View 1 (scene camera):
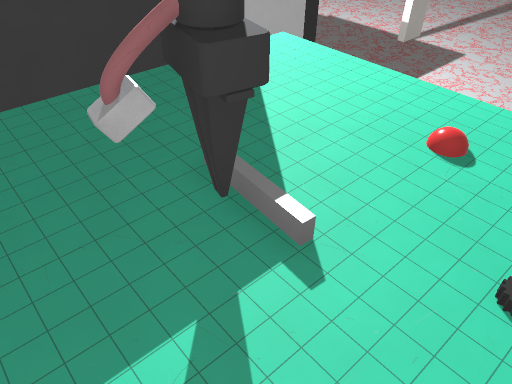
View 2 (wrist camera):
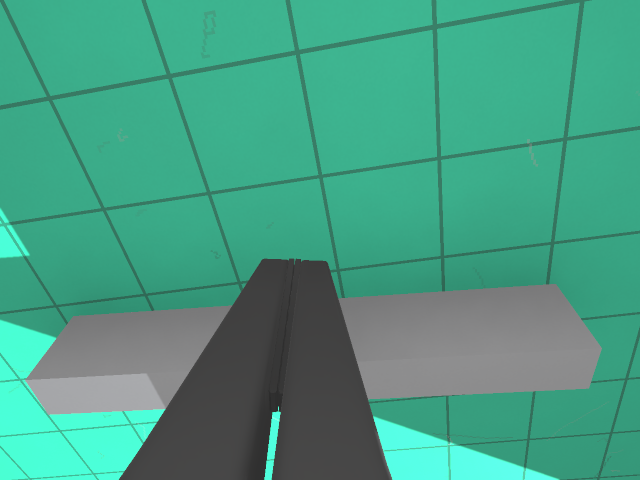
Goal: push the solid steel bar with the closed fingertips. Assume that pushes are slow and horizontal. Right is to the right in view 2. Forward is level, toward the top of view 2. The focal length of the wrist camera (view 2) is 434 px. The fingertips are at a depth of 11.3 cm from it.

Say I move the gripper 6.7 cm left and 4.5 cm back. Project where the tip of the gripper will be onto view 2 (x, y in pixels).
(88, 379)

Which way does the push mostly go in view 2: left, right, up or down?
left

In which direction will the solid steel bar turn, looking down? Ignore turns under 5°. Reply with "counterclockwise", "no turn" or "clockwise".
counterclockwise

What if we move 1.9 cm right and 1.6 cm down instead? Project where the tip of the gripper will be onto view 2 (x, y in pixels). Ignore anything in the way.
(363, 236)
